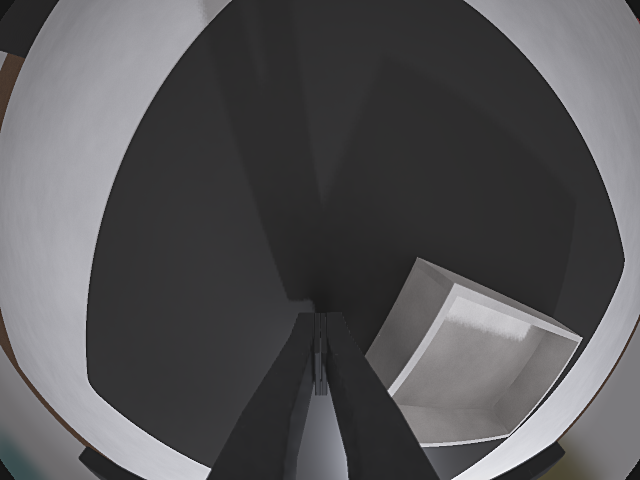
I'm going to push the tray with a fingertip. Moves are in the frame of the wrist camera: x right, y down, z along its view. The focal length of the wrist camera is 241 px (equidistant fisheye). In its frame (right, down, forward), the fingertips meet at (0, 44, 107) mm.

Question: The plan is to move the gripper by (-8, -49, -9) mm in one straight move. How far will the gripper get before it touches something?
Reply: All the way

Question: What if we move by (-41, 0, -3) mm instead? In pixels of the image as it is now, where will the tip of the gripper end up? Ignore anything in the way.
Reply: (235, 332)

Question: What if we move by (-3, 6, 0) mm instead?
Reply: (314, 344)

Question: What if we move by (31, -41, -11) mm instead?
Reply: (396, 246)
